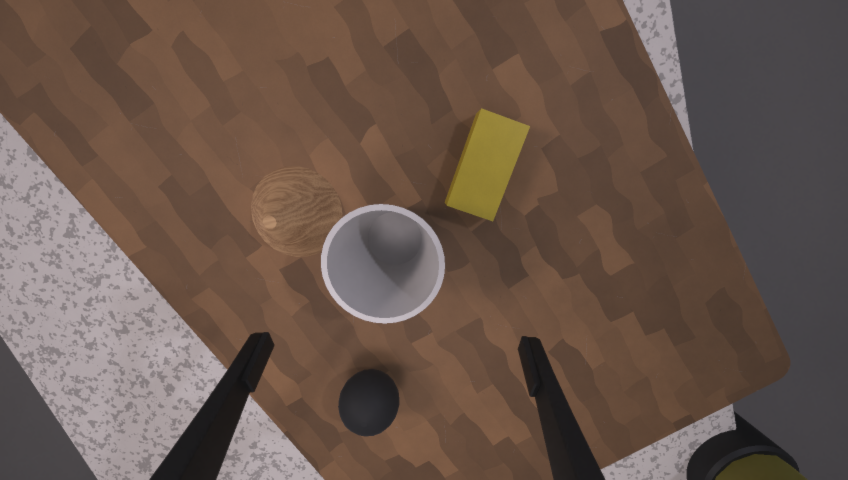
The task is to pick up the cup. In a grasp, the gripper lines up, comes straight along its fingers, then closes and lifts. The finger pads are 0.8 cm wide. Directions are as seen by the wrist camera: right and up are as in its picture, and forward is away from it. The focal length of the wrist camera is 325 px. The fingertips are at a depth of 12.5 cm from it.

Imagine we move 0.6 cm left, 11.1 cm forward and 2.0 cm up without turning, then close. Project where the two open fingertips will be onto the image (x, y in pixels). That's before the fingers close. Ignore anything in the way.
(335, 264) and (466, 266)

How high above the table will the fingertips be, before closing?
4.0 cm

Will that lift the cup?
Yes.
